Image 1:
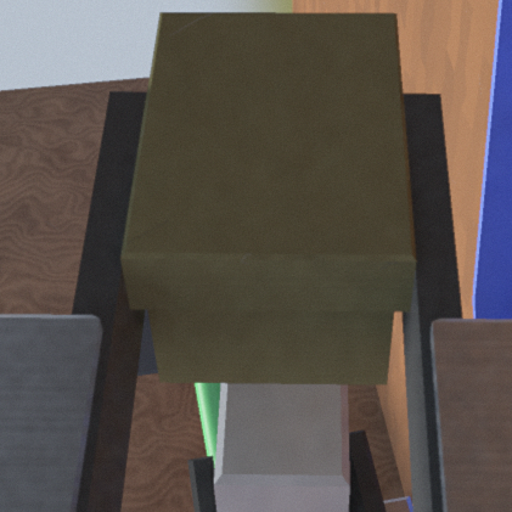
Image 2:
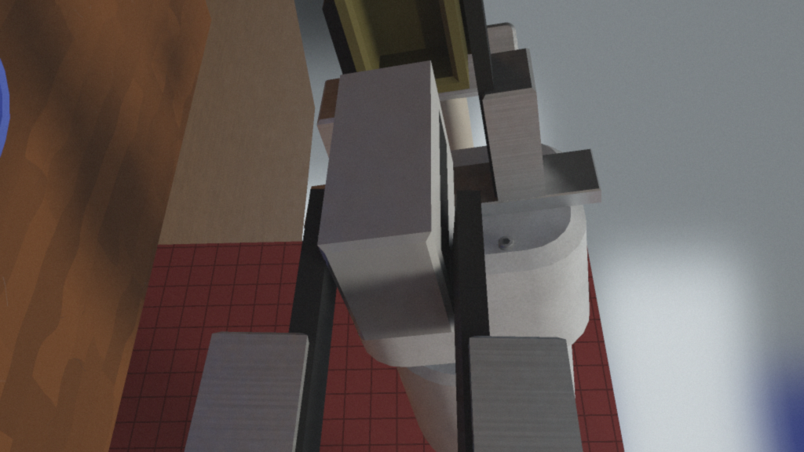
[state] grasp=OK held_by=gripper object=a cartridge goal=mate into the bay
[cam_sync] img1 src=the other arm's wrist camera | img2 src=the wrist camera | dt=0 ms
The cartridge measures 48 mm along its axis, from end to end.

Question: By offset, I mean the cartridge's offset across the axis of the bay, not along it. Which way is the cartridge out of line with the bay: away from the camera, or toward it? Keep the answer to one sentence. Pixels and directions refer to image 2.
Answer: It is out of line away from the camera.

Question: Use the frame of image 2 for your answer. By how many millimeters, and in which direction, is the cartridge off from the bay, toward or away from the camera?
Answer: 2.8 mm away from the camera

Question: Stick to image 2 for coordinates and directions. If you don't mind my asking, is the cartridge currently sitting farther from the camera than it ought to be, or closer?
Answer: farther

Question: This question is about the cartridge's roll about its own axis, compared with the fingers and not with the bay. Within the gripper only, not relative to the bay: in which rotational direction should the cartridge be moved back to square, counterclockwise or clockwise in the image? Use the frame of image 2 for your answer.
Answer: Clockwise

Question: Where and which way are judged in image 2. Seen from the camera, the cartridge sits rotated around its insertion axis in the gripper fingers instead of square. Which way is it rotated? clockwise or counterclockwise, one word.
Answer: counterclockwise

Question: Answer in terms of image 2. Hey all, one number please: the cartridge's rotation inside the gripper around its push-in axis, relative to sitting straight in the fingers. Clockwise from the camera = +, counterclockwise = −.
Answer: -12°
